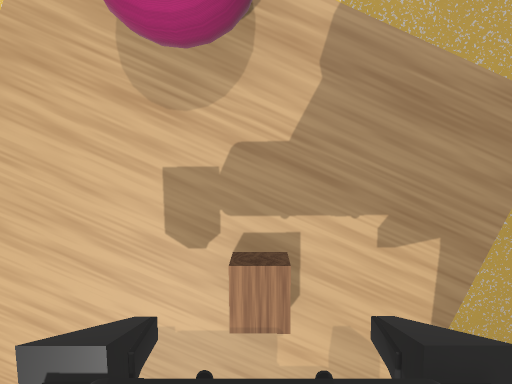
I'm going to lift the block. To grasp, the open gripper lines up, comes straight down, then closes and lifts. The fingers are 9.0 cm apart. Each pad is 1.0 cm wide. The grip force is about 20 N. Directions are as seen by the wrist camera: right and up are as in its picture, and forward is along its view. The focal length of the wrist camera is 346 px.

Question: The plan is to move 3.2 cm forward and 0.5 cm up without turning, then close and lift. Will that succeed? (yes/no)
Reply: yes

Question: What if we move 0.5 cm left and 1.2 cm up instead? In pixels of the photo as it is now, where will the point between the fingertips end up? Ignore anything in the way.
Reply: (252, 299)

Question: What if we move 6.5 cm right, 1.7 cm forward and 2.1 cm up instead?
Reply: (400, 268)
